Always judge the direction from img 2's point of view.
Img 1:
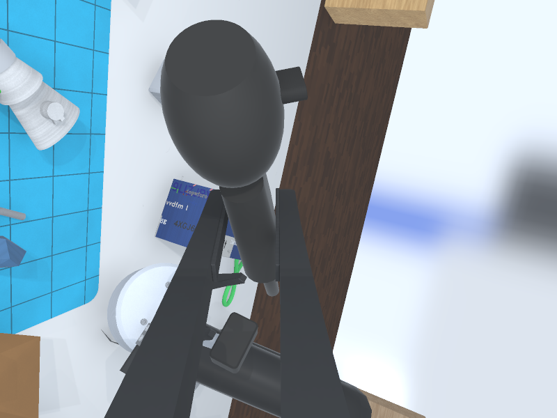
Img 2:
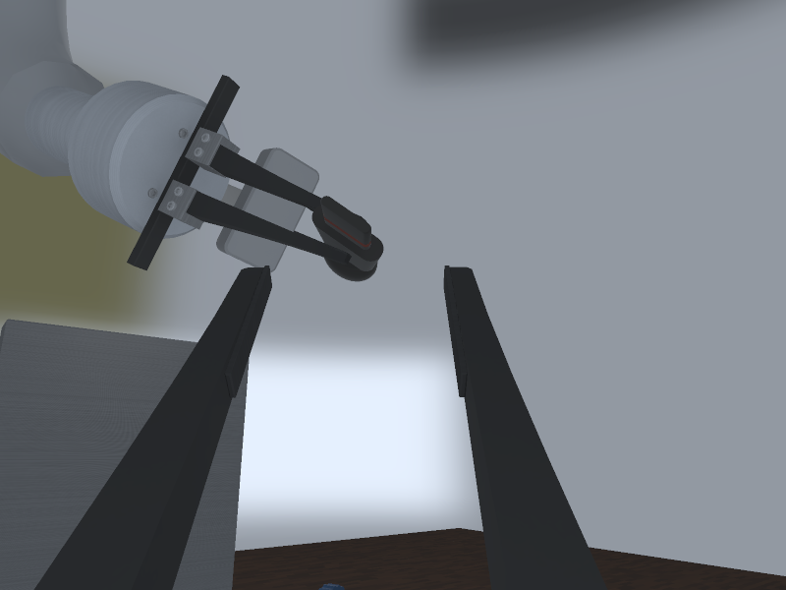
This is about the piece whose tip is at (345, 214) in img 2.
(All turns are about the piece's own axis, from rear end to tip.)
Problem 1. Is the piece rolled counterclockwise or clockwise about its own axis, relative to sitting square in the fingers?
Clockwise

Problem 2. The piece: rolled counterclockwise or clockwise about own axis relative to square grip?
Clockwise
